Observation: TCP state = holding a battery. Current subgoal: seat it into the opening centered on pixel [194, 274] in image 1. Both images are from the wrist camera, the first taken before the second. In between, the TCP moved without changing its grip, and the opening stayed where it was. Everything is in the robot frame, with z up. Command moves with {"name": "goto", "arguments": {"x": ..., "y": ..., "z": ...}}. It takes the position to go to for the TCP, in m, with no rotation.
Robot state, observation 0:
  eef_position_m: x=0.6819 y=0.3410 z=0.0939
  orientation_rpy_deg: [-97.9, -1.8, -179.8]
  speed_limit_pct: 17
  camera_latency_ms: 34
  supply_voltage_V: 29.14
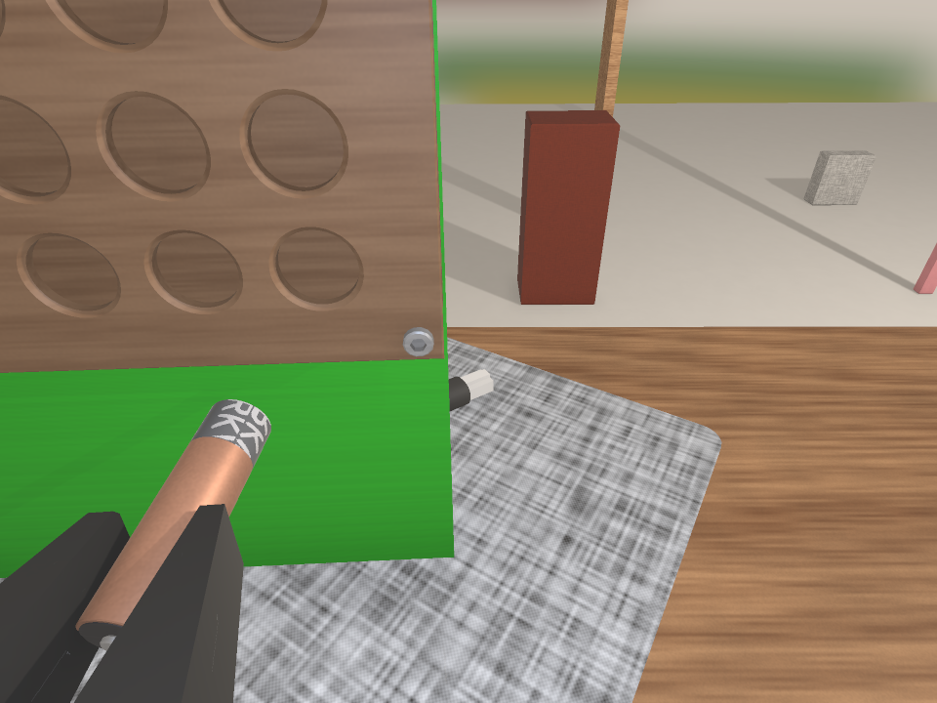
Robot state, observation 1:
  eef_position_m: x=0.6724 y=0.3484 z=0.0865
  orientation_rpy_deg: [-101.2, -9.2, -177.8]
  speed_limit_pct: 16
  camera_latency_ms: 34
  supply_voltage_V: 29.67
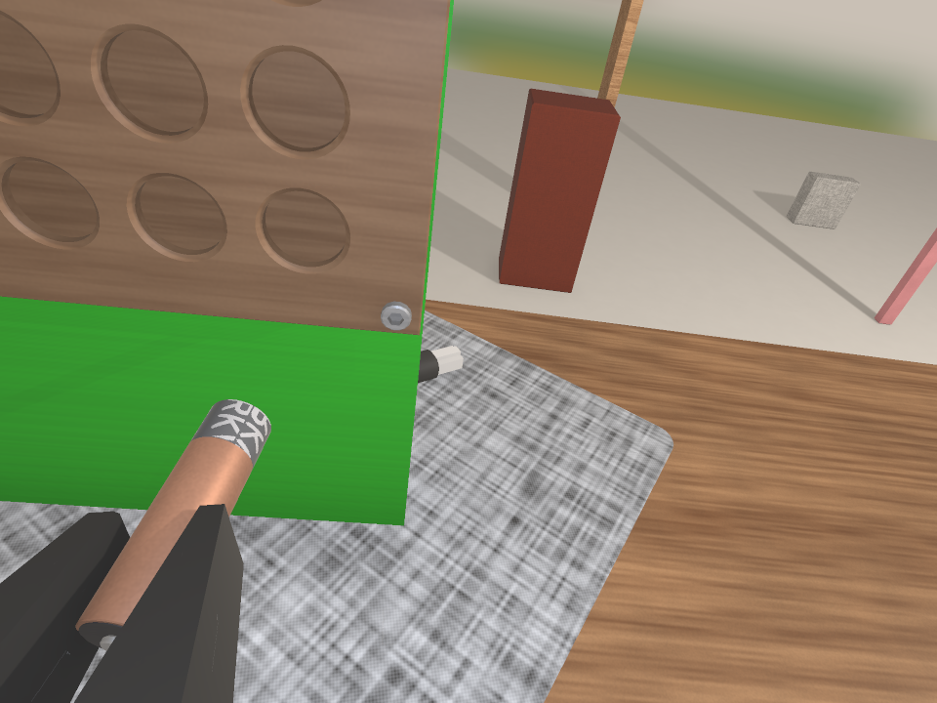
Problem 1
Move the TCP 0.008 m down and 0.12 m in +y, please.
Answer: {"name": "goto", "arguments": {"x": 0.6724, "y": 0.4684, "z": 0.0785}}
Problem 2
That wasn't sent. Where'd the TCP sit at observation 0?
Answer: x=0.6819 y=0.3410 z=0.0939
